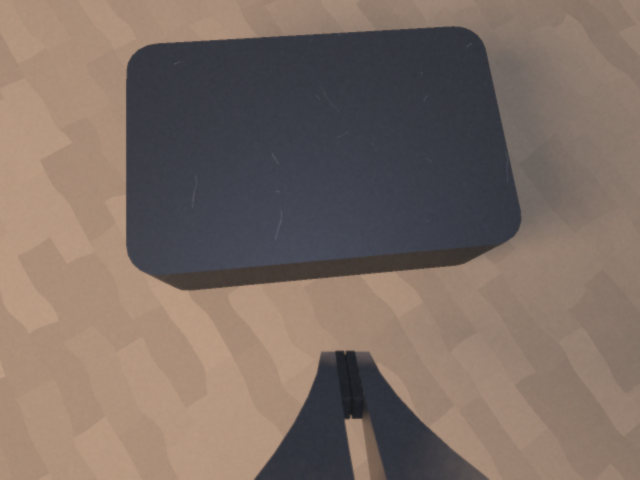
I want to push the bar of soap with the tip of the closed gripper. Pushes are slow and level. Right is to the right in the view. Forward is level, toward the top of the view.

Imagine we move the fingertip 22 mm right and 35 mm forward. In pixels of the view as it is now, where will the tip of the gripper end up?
[430, 213]

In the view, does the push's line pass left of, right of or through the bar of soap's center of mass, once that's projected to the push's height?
Right of it

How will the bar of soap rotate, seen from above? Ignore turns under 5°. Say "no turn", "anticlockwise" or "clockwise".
anticlockwise
